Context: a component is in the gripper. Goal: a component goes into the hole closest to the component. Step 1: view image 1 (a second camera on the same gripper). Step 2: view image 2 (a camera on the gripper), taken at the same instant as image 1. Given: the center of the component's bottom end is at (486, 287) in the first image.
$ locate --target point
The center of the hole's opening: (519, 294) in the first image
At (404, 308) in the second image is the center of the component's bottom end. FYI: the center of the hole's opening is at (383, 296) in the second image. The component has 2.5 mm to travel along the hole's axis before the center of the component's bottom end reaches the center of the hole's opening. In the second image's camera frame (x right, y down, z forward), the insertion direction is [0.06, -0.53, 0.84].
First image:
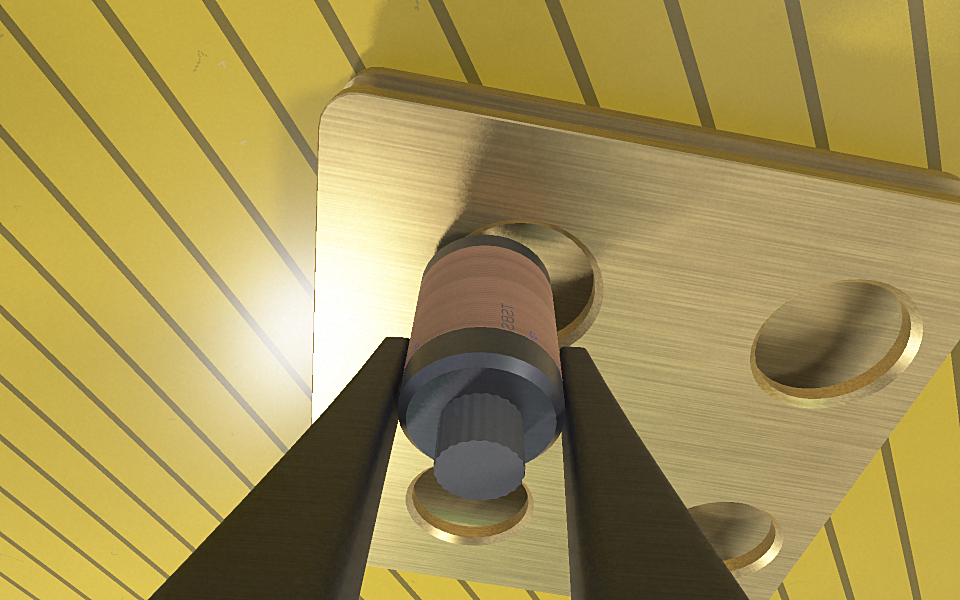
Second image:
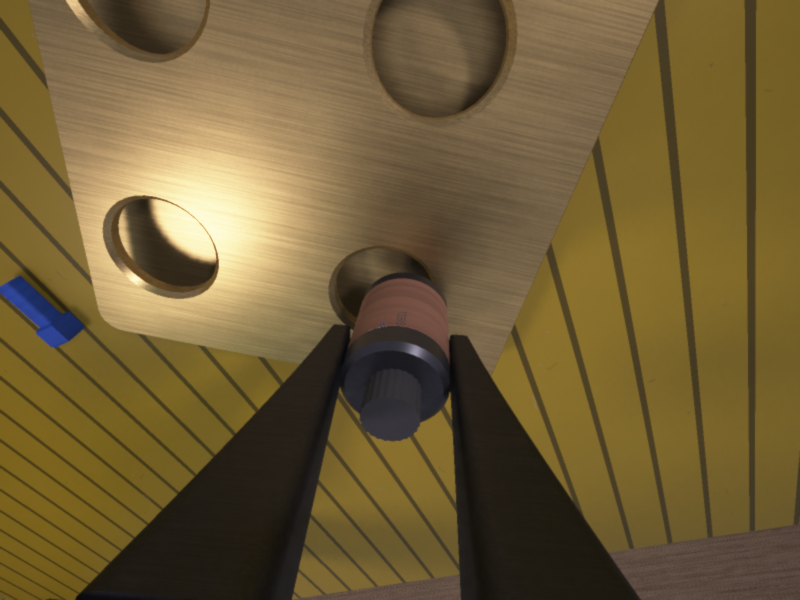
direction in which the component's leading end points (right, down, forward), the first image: [0.02, -0.57, 0.82]
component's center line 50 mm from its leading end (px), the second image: (393, 393)
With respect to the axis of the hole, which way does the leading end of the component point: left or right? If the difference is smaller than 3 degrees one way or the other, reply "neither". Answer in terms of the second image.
neither
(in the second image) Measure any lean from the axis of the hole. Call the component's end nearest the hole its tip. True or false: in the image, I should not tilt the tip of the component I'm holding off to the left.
False
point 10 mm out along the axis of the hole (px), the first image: (519, 315)
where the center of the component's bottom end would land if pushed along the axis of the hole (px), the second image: (405, 304)
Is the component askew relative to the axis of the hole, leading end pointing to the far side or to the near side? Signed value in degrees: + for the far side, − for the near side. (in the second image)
+2
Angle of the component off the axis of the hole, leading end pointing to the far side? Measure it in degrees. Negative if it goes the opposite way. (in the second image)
+2
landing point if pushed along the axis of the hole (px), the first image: (486, 282)
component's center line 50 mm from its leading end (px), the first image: (480, 427)
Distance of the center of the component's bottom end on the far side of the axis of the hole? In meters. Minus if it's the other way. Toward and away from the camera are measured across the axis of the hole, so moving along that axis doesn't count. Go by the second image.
+0.003
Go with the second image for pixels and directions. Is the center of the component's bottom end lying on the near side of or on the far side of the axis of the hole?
far side
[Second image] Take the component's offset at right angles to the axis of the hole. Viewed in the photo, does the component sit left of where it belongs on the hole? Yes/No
No
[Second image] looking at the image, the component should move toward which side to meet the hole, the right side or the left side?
the left side
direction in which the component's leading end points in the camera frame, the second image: [0.08, -0.49, 0.87]
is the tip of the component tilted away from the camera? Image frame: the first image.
no
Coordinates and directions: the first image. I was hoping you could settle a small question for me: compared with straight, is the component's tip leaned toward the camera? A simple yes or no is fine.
Yes
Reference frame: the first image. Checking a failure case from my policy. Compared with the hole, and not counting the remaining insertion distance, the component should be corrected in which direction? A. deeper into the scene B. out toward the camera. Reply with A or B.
A
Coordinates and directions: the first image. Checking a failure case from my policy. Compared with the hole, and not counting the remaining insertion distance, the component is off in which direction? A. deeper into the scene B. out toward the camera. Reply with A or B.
B
